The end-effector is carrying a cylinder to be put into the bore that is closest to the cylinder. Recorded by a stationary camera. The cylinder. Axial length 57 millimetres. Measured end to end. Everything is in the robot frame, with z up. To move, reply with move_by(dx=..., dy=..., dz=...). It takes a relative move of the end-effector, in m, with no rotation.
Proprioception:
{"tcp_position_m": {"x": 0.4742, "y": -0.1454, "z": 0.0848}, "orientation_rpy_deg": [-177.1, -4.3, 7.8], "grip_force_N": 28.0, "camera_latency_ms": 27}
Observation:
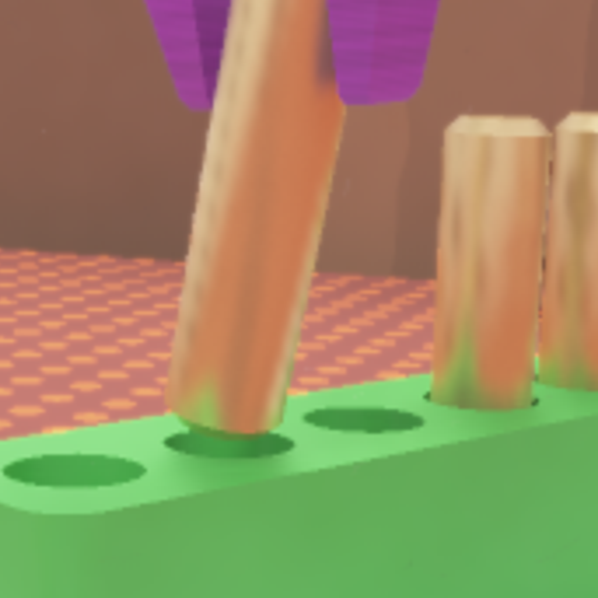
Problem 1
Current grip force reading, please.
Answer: 28.0 N
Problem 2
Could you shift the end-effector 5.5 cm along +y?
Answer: move_by(dx=0.0000, dy=0.0550, dz=0.0000)
